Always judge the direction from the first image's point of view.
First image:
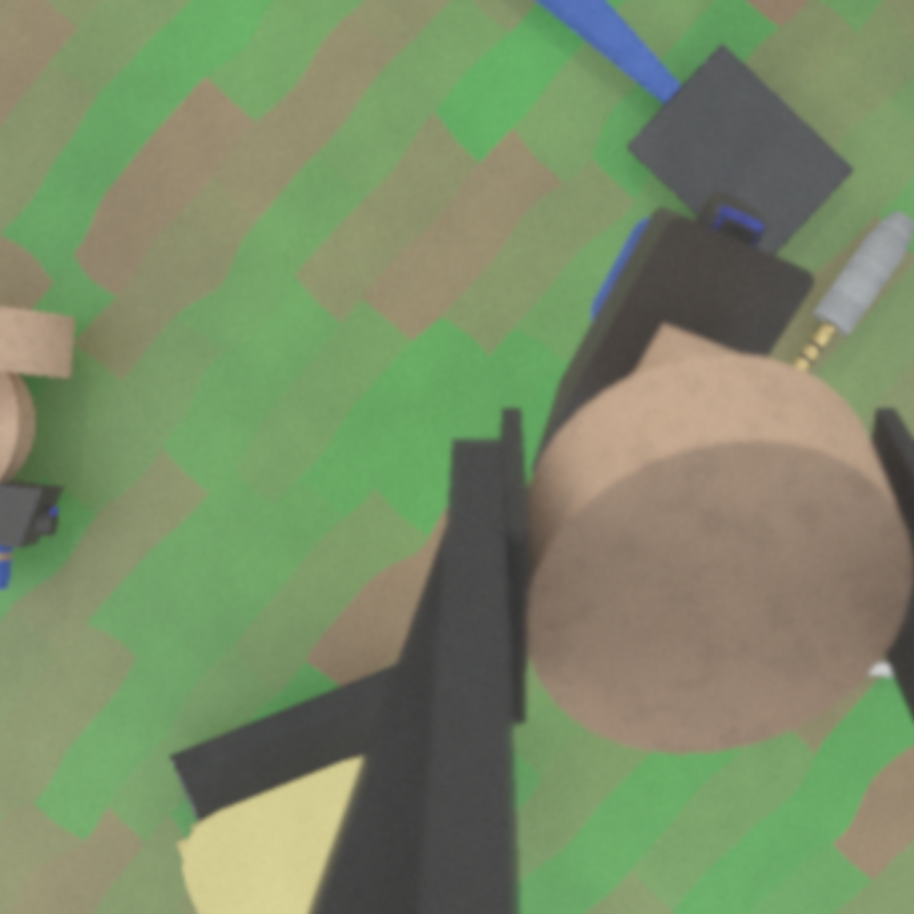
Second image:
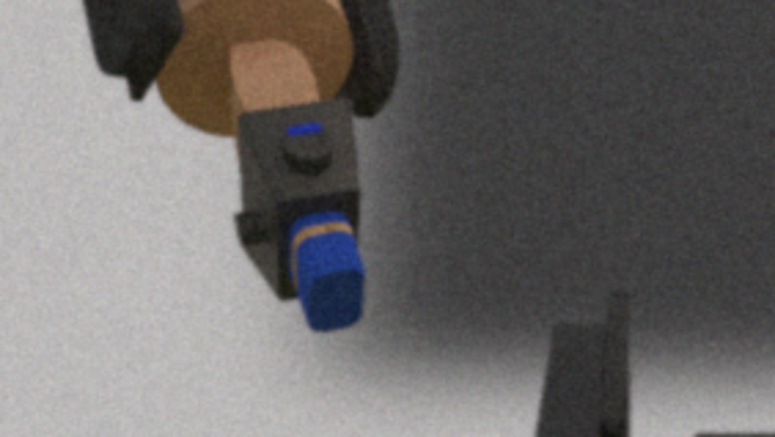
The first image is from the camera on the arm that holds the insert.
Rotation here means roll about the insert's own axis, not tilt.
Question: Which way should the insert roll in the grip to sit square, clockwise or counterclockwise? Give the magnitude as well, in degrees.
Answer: counterclockwise, 24 deg
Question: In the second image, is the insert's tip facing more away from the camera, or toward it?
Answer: toward
